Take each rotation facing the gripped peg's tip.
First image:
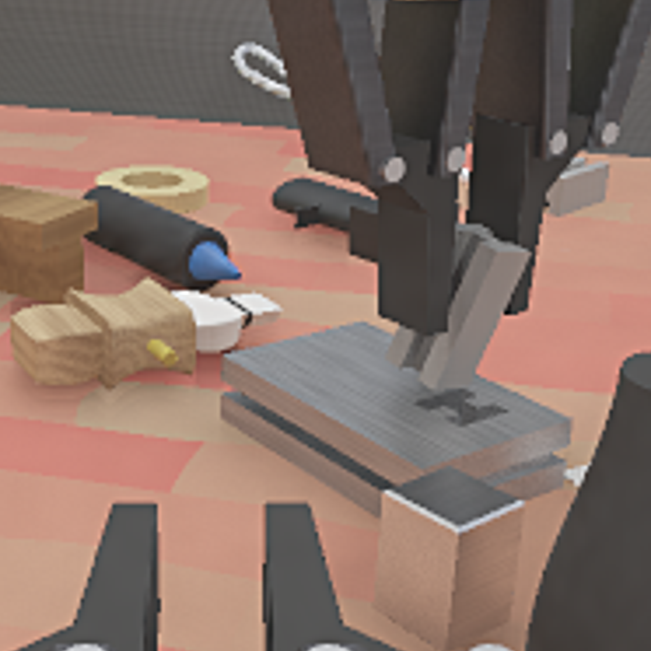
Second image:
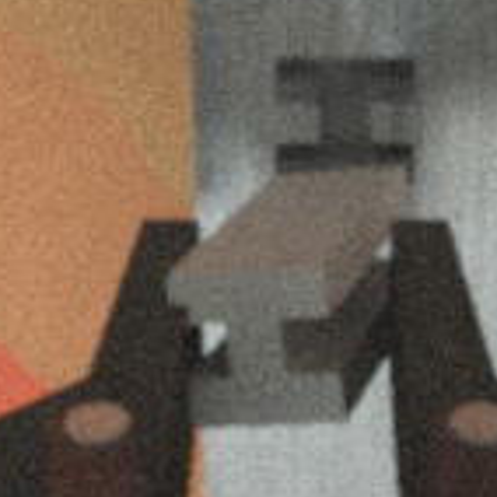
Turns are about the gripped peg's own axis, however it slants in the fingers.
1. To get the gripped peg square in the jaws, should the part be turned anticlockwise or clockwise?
Anticlockwise
